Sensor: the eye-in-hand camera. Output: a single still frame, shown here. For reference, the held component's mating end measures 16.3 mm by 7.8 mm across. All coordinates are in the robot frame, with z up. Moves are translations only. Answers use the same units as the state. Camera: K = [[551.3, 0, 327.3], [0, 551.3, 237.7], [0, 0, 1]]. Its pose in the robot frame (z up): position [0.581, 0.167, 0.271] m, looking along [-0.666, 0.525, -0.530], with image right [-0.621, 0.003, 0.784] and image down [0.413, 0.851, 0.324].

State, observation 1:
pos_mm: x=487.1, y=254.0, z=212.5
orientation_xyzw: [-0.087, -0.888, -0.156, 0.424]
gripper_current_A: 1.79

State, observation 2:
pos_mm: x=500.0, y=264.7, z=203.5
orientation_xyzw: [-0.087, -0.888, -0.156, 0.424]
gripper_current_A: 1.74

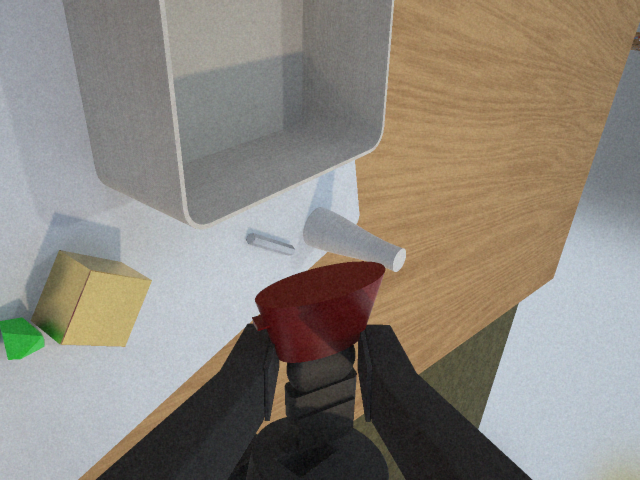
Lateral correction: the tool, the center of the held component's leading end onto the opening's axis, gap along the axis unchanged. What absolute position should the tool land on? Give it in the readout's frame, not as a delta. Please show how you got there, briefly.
Now at x=500.0, y=264.7, z=203.5
Move by x=5.8, y=-2.0, z=1.2
x: 500.0 + 5.8 = 505.8
y: 264.7 - 2.0 = 262.7
z: 203.5 + 1.2 = 204.7
=> x=505.8, y=262.7, z=204.7
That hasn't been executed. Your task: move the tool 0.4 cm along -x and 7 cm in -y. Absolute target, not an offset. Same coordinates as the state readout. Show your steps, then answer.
Now at x=500.0, y=264.7, z=203.5
Move by x=-4.0, y=-70.0, z=0.0
x: 500.0 - 4.0 = 496.0
y: 264.7 - 70.0 = 194.7
z: 203.5 + 0.0 = 203.5
=> x=496.0, y=194.7, z=203.5
